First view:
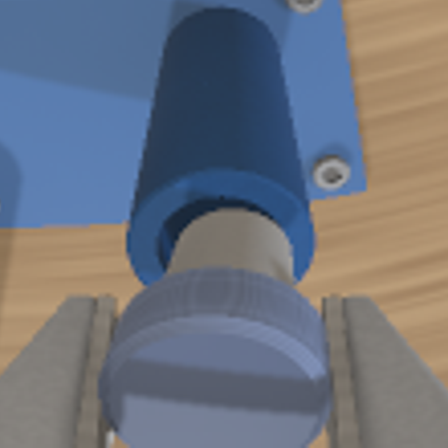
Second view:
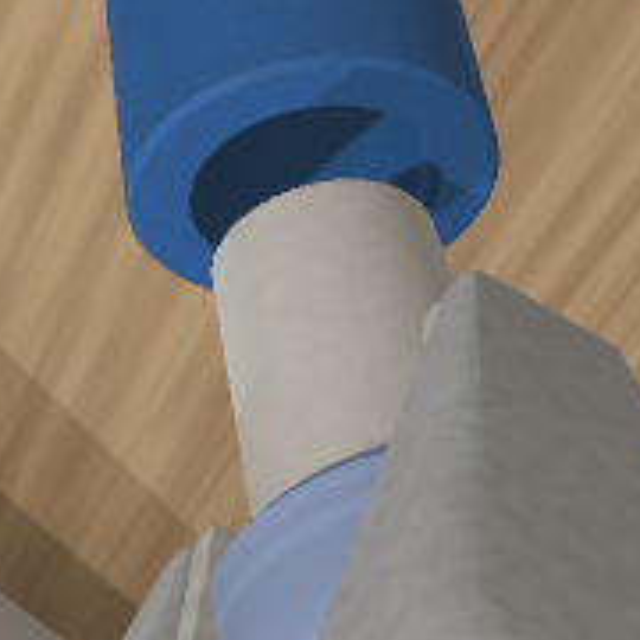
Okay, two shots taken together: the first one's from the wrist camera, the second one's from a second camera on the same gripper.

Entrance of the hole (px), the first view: (220, 247)
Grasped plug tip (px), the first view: (233, 256)
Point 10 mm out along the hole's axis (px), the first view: (220, 297)
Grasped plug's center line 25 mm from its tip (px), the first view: (214, 398)
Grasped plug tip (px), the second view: (324, 257)
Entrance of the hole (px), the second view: (317, 192)
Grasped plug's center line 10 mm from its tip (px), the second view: (369, 420)
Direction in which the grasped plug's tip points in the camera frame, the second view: [-0.29, -0.71, 0.64]
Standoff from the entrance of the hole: 3.0 mm
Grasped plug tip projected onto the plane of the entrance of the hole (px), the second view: (316, 210)
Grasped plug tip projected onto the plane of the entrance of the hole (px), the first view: (233, 241)

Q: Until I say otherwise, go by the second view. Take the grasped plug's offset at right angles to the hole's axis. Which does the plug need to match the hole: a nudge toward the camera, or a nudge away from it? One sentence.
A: It needs a nudge toward the camera.

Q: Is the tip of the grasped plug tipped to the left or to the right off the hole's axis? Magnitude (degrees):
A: Left, 3.9 degrees
